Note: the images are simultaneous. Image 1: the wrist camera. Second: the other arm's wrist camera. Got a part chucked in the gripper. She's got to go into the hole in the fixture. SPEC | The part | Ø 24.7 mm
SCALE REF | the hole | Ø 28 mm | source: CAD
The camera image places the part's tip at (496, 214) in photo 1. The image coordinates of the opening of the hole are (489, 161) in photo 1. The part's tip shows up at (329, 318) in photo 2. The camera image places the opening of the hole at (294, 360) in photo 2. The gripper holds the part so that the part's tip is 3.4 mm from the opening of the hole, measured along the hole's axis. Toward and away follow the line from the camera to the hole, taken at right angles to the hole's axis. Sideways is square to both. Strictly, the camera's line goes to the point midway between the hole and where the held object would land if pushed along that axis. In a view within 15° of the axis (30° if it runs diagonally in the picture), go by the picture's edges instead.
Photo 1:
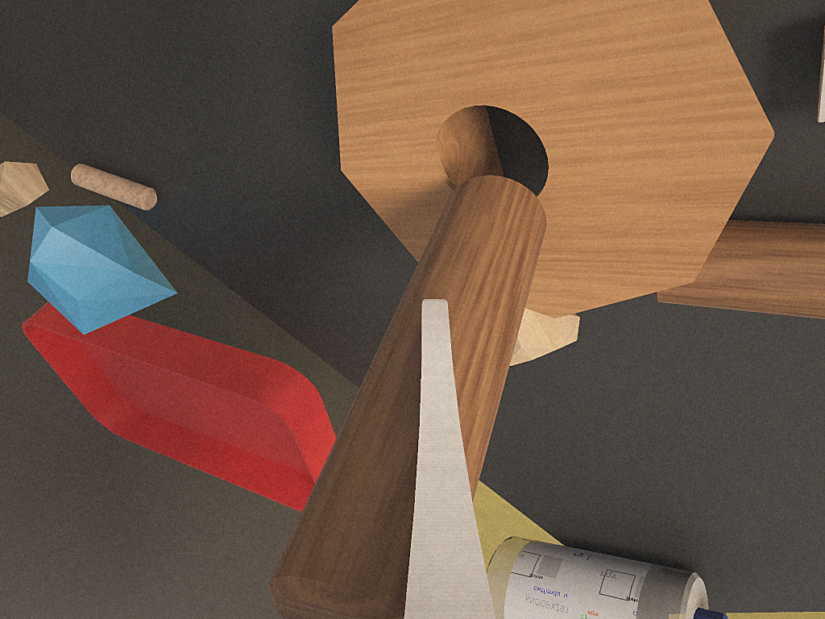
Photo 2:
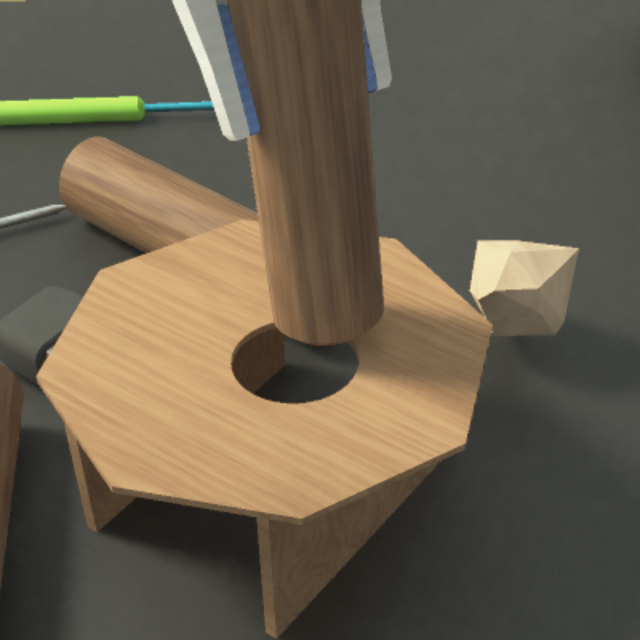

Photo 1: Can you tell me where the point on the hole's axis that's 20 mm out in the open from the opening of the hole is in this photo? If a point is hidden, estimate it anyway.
(458, 210)
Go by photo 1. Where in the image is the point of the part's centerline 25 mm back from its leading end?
(471, 282)
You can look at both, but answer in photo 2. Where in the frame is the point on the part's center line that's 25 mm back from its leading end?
(318, 217)
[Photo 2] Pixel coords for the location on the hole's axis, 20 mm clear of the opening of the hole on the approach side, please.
(292, 286)
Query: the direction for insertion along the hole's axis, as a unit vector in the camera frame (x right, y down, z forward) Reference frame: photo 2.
[0.02, 0.68, 0.73]
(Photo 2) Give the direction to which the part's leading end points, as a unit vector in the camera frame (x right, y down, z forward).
[0.10, 0.74, 0.66]
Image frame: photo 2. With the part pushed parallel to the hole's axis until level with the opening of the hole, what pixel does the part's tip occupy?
(329, 330)
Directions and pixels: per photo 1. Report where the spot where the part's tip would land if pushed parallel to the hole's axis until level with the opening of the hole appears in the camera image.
(501, 206)
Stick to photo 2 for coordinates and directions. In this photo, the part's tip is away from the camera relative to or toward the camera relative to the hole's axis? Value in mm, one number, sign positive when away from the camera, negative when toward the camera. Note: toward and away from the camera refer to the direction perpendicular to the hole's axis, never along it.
10
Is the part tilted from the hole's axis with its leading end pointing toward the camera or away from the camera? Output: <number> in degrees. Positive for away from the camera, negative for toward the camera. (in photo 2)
-5
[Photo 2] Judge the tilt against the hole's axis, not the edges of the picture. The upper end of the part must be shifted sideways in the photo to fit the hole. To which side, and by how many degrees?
Right, 5°
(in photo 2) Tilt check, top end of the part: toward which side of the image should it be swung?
Right
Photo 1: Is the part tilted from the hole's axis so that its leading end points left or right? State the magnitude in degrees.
6° left
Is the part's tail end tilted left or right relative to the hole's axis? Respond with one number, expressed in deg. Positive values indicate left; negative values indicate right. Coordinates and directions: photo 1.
-6
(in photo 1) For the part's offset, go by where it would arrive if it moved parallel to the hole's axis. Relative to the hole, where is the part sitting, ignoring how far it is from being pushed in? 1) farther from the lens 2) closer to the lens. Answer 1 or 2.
1
